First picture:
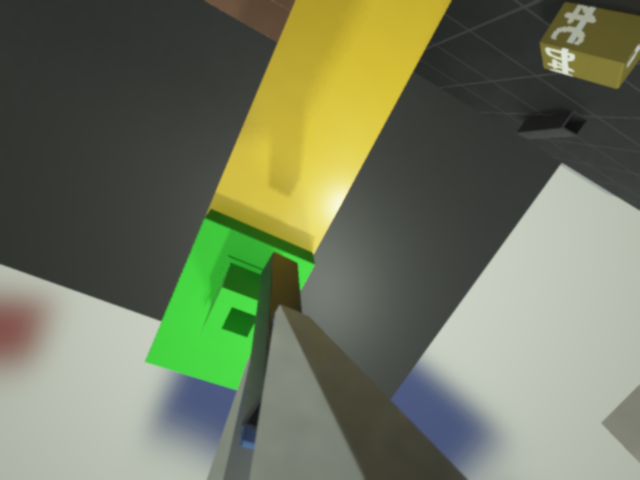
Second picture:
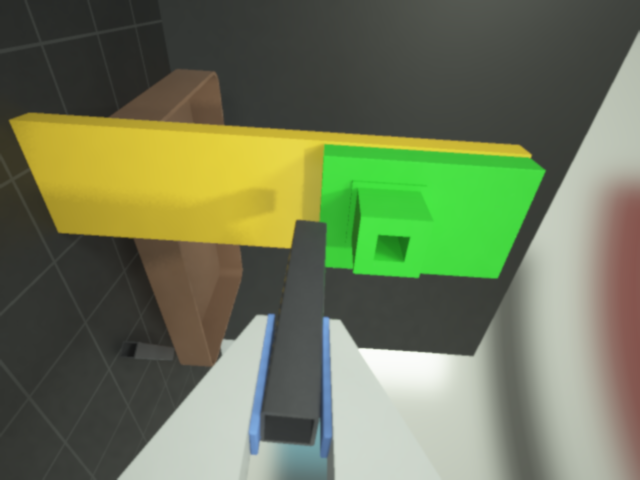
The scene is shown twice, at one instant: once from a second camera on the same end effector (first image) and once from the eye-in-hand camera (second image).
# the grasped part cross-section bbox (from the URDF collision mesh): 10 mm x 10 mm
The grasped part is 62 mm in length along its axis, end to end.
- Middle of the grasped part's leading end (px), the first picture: (279, 268)
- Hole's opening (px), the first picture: (239, 322)
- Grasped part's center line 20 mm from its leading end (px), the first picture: (278, 298)
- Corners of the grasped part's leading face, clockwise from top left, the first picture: (273, 250), (298, 263), (285, 285), (260, 273)
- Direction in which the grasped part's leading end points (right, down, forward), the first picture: [-0.10, -0.37, 0.92]
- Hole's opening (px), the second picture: (391, 248)
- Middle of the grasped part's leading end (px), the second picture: (310, 234)
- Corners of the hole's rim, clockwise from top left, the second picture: (377, 234), (410, 236), (404, 262), (373, 260)
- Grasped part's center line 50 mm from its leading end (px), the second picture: (295, 369)
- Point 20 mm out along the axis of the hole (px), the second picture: (400, 290)
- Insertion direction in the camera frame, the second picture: [0.04, -0.56, 0.83]
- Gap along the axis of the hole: 0.5 mm
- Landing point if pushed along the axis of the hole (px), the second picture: (310, 233)
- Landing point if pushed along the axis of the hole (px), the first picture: (279, 267)
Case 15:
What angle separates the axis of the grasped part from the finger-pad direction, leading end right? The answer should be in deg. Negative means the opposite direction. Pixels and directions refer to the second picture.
2
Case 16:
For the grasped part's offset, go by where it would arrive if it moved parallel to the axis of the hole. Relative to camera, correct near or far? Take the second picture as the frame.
Far
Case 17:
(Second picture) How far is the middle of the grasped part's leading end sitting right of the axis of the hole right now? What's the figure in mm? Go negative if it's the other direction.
-26.0
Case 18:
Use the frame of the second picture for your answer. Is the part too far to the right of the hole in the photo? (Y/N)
N
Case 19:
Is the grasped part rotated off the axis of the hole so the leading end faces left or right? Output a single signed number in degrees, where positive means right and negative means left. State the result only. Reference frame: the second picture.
0
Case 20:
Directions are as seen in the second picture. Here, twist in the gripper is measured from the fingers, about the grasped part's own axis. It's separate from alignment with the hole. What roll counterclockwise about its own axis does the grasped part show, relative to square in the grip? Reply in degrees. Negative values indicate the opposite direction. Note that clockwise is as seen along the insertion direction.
-1
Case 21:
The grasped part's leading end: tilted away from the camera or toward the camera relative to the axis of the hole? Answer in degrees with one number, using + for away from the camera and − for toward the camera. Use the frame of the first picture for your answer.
0
